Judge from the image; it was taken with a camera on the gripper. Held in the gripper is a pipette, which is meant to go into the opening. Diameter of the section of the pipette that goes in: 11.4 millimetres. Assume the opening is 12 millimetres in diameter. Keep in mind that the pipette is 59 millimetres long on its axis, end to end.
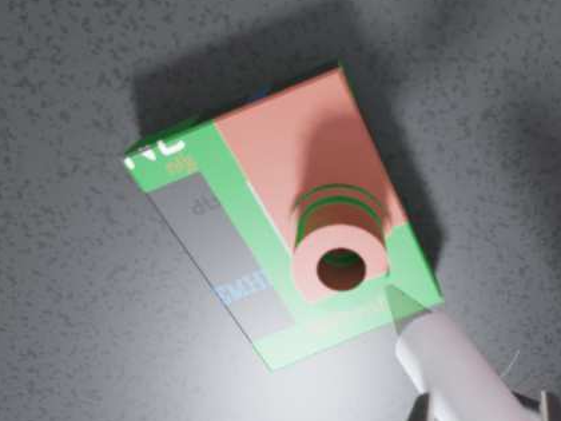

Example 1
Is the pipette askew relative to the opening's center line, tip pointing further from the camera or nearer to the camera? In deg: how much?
10° nearer
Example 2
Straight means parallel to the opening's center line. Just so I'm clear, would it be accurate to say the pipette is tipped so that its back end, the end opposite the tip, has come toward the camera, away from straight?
No
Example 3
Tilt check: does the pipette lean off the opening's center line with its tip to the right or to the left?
Left
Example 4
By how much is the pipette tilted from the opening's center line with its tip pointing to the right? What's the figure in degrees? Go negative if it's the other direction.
-18
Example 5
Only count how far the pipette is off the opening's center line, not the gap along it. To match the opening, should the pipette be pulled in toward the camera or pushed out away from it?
Pulled in
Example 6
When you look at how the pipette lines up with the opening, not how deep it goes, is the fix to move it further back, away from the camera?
No
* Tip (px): (388, 287)
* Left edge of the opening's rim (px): (316, 272)
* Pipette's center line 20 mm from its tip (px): (424, 336)
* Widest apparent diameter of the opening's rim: 51 px
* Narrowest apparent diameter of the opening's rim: 44 px
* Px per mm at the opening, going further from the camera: 3.7
